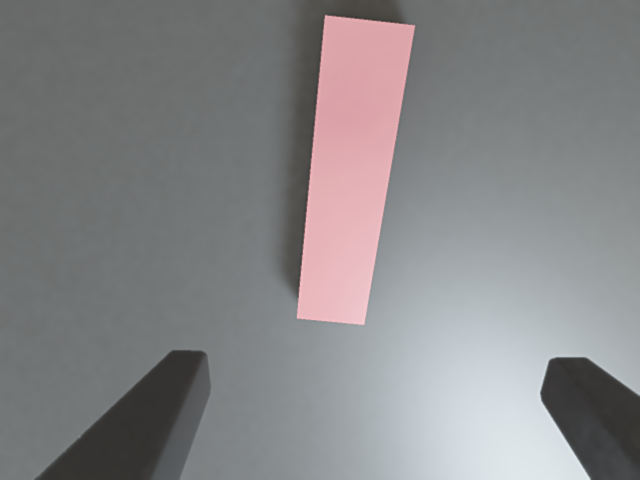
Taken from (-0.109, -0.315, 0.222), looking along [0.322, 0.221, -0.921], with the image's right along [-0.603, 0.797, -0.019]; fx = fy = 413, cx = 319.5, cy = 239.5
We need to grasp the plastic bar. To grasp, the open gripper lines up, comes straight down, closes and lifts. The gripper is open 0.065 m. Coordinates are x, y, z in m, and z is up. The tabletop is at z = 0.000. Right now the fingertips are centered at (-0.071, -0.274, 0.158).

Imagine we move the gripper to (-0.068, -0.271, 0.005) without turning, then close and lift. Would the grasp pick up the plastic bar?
Yes

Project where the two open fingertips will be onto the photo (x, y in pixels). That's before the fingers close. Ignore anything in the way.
(288, 184) and (408, 185)

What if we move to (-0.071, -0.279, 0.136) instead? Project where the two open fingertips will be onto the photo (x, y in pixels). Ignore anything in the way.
(218, 299) and (487, 304)

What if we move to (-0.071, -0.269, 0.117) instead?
(262, 283) and (488, 286)

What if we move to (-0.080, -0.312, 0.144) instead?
(89, 198) and (417, 202)

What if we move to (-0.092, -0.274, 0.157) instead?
(272, 292) and (636, 297)
